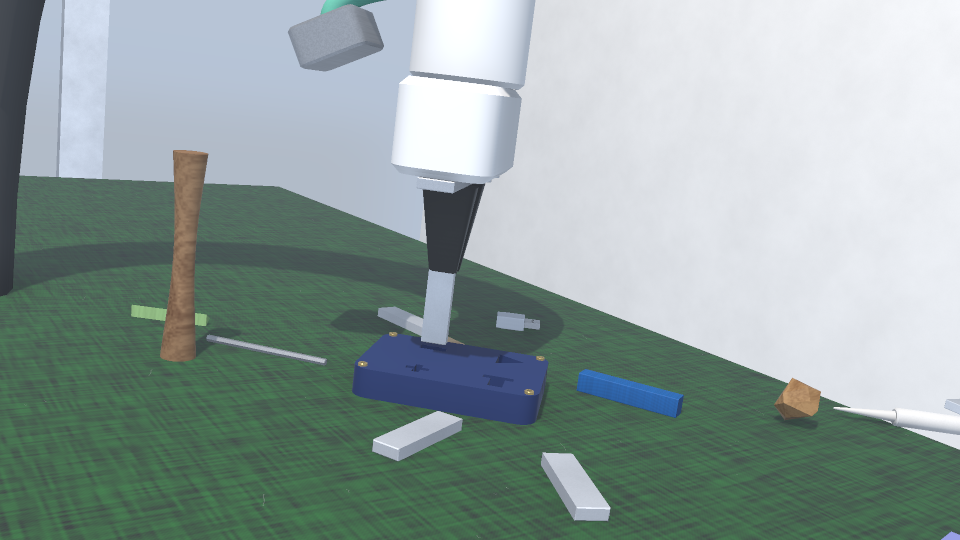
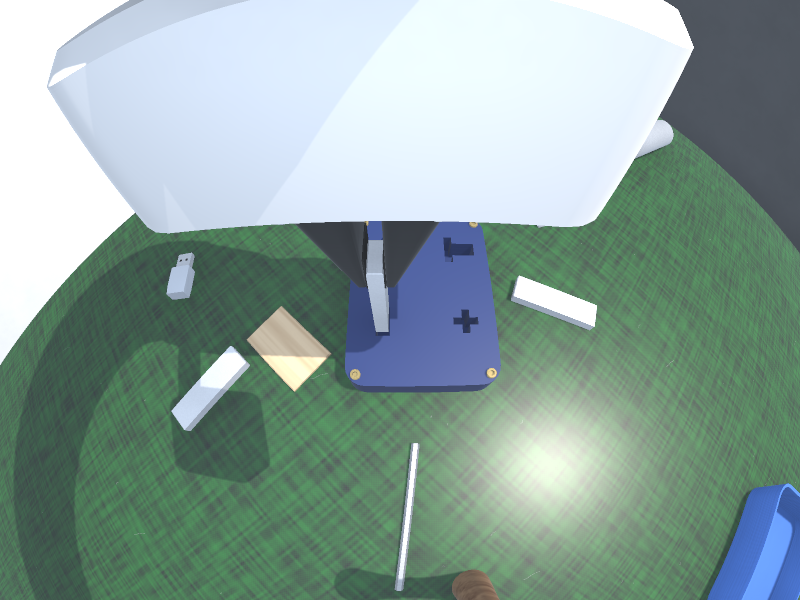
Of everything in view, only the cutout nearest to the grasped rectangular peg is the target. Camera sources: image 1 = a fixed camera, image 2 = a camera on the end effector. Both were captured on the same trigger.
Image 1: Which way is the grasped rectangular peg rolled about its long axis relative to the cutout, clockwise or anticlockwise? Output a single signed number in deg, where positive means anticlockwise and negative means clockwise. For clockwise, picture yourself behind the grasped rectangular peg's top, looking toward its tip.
0
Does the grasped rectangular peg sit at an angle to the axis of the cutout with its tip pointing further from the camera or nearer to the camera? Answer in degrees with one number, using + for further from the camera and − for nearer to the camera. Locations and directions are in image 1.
0
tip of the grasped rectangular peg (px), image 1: [434, 342]
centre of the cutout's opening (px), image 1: [433, 348]
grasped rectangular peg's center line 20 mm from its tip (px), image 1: [437, 310]
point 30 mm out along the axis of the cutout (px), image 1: [438, 300]
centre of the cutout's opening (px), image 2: [382, 321]
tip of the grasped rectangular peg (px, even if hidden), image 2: [382, 318]
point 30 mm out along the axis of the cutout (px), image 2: [379, 294]
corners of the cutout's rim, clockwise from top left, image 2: [376, 307], [389, 307], [389, 335], [375, 335]
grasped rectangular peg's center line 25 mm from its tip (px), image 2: [379, 295]
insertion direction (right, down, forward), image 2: [0.00, 0.45, 0.90]
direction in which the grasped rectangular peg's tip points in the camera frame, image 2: [0.00, 0.45, 0.90]
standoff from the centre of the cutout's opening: 4 mm
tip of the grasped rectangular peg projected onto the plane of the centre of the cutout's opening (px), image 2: [382, 321]
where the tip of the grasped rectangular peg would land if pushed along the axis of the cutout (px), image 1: [433, 348]
